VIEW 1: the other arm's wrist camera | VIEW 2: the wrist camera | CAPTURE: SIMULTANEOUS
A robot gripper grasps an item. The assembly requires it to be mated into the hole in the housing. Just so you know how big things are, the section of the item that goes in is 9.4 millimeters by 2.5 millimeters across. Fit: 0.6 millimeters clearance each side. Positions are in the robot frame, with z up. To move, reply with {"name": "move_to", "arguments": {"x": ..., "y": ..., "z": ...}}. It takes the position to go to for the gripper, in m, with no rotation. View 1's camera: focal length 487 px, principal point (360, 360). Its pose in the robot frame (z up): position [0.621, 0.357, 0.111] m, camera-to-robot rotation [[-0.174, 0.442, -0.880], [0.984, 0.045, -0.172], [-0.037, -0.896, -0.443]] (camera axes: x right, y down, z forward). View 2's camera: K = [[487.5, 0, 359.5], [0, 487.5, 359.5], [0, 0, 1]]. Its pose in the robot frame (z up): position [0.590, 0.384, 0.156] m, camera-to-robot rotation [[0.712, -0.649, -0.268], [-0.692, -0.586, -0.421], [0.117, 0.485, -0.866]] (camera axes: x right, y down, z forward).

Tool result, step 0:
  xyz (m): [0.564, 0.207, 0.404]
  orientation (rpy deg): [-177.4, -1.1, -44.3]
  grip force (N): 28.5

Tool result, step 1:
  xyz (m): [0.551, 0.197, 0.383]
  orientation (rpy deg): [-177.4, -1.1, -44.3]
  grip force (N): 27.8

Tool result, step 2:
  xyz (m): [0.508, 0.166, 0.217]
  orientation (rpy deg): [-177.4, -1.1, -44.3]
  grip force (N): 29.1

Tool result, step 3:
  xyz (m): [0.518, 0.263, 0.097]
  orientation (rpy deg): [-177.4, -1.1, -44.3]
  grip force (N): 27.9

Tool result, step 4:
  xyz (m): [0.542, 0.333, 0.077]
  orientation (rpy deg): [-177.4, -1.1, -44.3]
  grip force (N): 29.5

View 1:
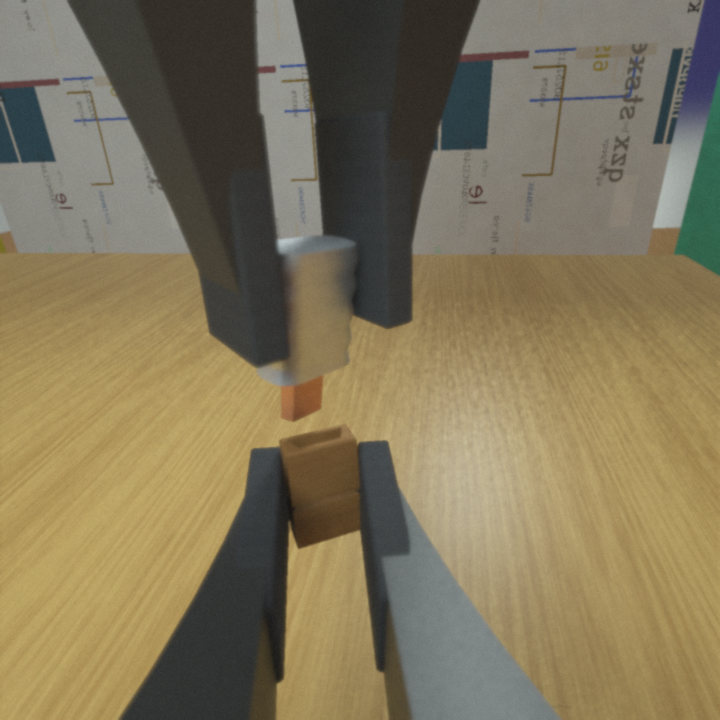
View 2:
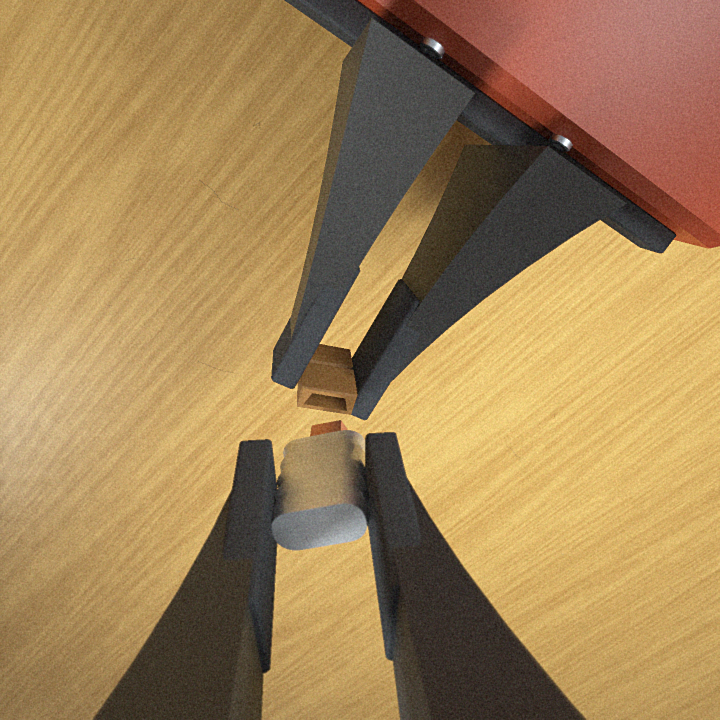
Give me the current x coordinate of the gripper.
0.542
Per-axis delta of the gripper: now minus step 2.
[0.034, 0.167, -0.140]
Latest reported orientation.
[-177.4, -1.1, -44.3]
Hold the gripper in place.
{"name": "move_to", "arguments": {"x": 0.542, "y": 0.333, "z": 0.077}}
